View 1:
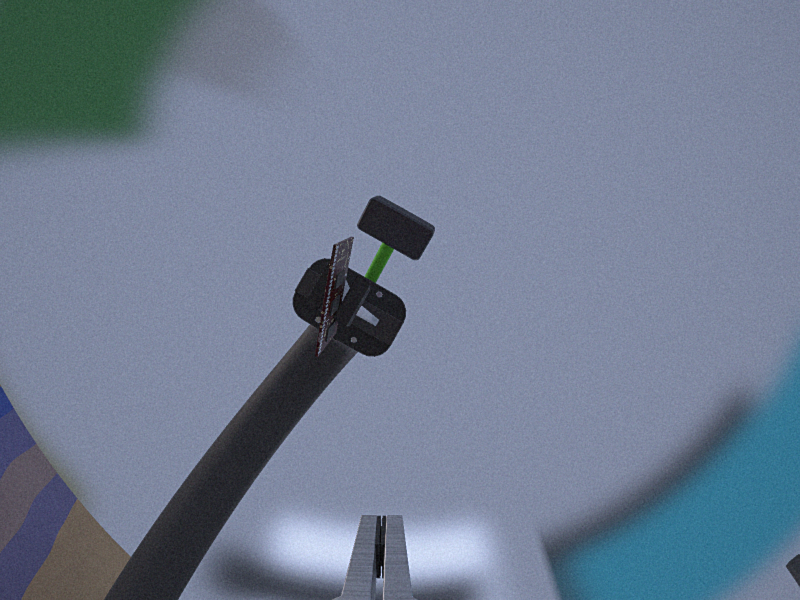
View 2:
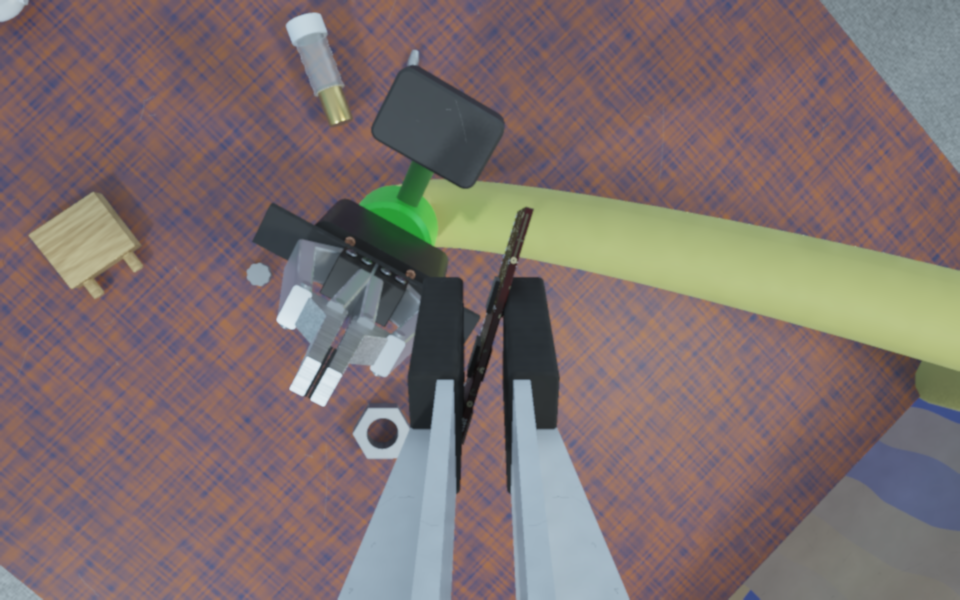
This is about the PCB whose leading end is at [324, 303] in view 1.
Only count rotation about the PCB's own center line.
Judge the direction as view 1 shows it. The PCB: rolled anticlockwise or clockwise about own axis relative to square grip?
Anticlockwise
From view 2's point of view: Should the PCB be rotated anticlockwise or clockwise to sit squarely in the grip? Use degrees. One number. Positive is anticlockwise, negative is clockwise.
17
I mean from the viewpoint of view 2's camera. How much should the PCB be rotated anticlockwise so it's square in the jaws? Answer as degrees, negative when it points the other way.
17
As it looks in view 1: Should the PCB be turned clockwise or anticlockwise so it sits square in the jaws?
Clockwise
